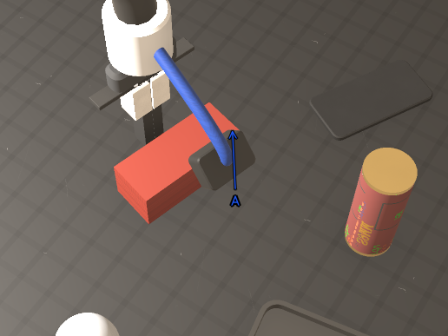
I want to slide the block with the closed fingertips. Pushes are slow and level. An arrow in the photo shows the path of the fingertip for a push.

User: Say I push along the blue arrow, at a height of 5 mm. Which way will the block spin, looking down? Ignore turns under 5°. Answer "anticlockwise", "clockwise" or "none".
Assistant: anticlockwise

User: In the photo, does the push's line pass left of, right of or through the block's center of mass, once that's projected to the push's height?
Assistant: Right of it

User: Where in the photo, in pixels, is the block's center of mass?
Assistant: (179, 162)

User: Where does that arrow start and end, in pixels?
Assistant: From (235, 189) to (232, 131)
